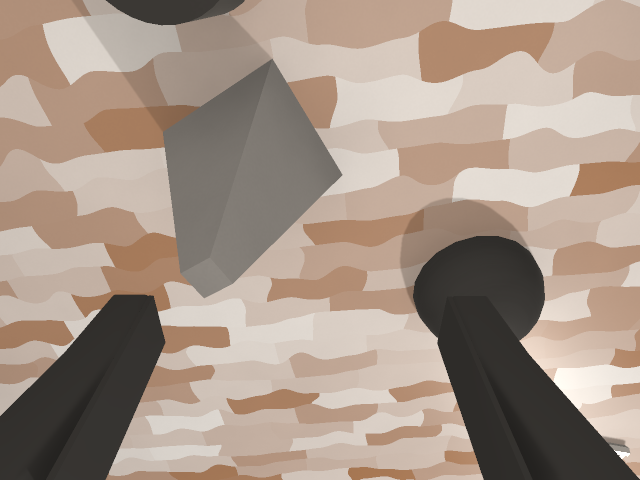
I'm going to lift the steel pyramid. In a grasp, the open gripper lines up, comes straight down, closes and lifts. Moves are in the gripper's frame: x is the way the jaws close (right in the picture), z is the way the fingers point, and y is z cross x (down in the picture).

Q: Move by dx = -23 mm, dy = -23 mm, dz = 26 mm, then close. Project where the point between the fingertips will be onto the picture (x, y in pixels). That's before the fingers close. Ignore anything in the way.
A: (216, 186)

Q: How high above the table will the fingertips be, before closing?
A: 63 mm

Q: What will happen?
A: It slips out as the fingers close.

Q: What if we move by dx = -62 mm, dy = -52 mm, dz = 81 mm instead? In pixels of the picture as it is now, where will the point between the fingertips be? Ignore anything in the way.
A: (124, 38)

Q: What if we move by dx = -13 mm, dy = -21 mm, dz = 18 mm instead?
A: (248, 203)
